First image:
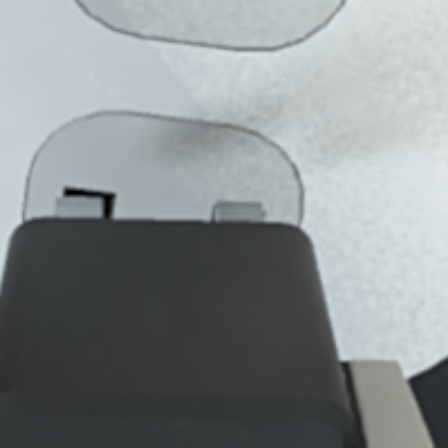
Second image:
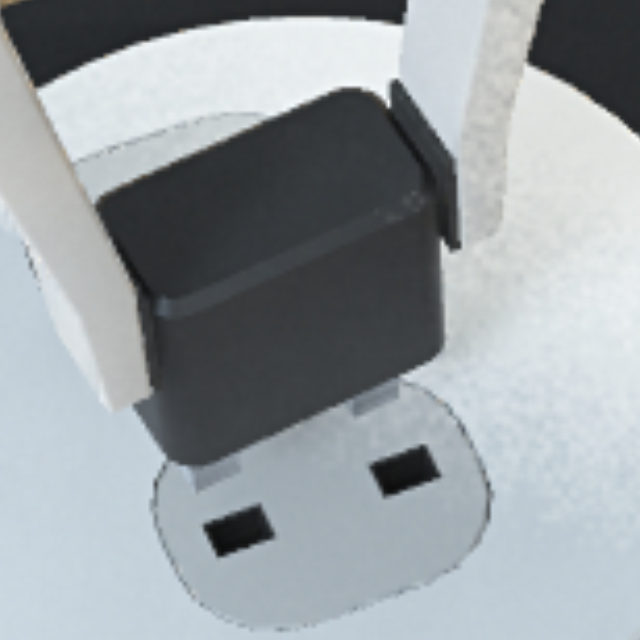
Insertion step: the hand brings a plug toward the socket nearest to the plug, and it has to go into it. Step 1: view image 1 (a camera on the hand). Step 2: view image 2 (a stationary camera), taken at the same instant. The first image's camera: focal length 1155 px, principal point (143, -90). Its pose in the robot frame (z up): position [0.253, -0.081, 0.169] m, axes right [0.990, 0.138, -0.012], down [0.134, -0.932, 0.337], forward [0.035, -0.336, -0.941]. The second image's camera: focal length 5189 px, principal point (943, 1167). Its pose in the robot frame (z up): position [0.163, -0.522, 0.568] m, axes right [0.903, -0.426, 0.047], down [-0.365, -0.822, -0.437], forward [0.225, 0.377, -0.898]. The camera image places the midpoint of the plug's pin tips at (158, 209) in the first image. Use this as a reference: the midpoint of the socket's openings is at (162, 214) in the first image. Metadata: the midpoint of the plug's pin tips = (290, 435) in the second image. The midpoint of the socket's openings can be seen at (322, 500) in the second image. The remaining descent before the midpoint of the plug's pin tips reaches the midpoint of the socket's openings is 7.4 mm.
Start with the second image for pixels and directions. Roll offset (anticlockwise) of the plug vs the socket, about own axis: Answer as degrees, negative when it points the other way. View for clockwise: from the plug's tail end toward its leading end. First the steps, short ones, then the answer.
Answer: Across its leading end, its midline runs from (187, 483) to (391, 388)
Matched to the socket, that would run from (182, 473) to (397, 397)
So it's rolled about 6° anticlockwise
=> 6

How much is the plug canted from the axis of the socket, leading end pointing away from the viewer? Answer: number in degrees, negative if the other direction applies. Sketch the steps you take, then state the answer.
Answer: Leading end at (290, 435)
30 mm back along its center line: (273, 288)
If it were straight, that would be at (273, 291)
The difference has a component of 3.4 px away from the viewer
At about 7.03 px/mm, that's 3.4 / 7.03 = 0.5 mm
Its tail end leans asin(0.5 / 30) = 1° that way, so its leading end points toward the viewer
=> -1

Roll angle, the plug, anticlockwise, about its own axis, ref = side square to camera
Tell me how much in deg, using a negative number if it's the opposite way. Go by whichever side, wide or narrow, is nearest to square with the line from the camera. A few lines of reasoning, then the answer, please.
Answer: Across its leading end, its midline runs from (187, 483) to (391, 388)
Square to the camera, that would run from (174, 446) to (405, 424)
So it's rolled about 23° anticlockwise
=> 23

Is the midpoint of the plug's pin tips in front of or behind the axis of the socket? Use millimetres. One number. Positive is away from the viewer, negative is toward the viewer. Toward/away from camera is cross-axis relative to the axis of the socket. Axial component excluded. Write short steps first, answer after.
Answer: The second image: leading end at (290, 435), socket at (322, 500)
The first image: leading end at (158, 209), socket at (162, 214)
Let g be the gap along the axis, d the offset away from the second image's camera, and s the offset to the right in the second image
s ≈ -3.0 mm
In the second image it looks 8.2 mm out along the axis: 0.55 g + 0.84 d = 8.2
In the first image it looks -0.7 mm out along the axis: 0.57 g - 0.75 d + 0.35 s = -0.7
Solving: g = 7.2 mm, d = 5.0 mm
=> 5.0

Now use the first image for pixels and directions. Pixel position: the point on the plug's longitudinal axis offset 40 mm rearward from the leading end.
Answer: (162, 425)

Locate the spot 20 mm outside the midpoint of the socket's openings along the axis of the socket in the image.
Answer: (163, 304)

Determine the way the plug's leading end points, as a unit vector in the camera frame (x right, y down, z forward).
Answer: [0.00, -0.32, 0.95]

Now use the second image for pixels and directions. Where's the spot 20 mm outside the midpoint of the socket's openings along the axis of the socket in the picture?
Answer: (312, 408)

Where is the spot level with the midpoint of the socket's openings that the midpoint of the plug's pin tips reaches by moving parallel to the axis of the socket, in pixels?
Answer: (294, 469)

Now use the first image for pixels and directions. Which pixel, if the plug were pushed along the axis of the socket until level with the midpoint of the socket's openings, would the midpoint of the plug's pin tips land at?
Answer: (158, 180)
